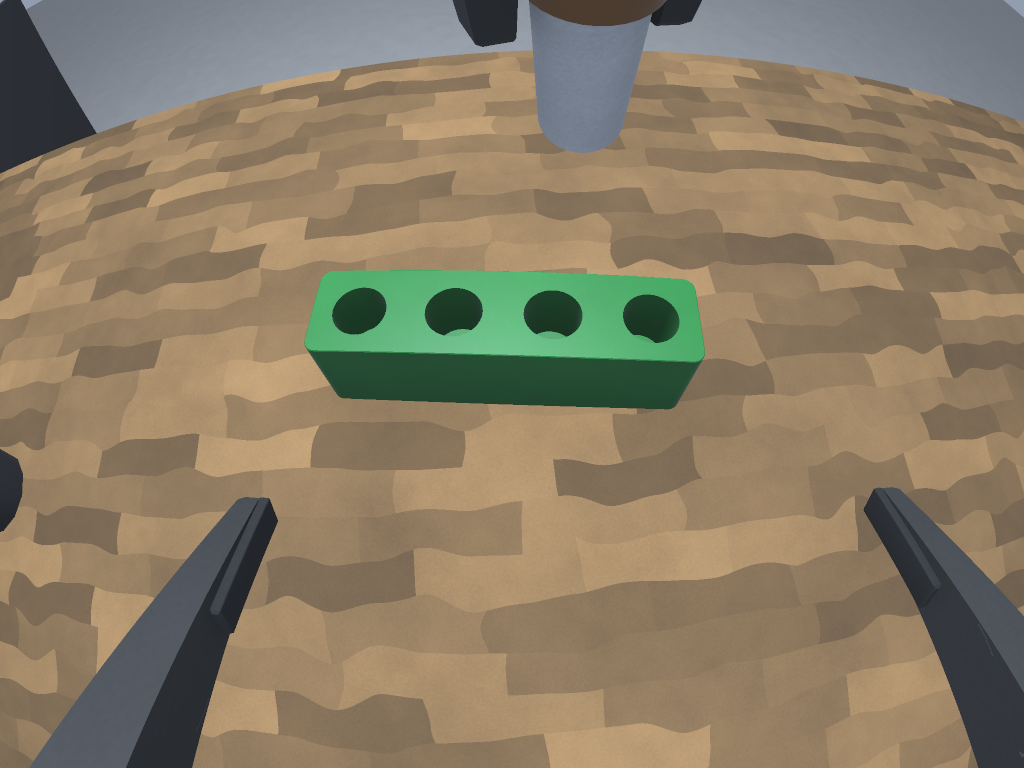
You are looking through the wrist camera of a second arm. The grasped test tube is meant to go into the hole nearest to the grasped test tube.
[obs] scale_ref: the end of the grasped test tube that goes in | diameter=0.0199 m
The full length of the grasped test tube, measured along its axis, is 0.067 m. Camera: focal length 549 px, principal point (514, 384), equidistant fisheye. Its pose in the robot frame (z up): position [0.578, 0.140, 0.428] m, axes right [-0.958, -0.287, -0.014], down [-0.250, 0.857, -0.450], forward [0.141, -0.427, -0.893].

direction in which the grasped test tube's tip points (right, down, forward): [0.07, -0.02, 1.00]
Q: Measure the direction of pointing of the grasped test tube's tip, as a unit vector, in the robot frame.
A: [0.08, -0.46, -0.88]
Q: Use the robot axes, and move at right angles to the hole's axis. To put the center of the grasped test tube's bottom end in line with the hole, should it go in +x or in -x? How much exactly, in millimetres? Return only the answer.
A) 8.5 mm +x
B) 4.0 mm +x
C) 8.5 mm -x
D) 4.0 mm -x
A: B
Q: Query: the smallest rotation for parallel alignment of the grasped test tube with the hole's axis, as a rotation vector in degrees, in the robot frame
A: [27, 5, 0]
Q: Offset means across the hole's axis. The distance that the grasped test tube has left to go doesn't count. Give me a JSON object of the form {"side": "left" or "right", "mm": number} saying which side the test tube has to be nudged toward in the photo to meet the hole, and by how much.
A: {"side": "left", "mm": 3.1}
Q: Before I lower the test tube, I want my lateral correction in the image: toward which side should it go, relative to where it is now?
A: The left.
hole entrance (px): (553, 313)
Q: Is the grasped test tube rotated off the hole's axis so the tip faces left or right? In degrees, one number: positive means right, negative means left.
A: 0
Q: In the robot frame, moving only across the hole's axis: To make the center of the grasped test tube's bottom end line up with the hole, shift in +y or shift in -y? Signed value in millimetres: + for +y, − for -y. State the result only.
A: -4.9
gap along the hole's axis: 91.9 mm
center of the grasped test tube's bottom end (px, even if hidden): (580, 116)
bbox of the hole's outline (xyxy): [523, 290, 582, 339]
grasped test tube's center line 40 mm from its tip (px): (589, 14)
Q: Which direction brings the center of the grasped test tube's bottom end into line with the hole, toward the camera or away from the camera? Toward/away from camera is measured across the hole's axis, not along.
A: away
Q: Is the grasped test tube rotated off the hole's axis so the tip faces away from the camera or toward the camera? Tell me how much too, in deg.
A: away, 28°
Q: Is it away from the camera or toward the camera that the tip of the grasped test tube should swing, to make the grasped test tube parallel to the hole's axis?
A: toward
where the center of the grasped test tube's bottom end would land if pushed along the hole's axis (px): (560, 327)
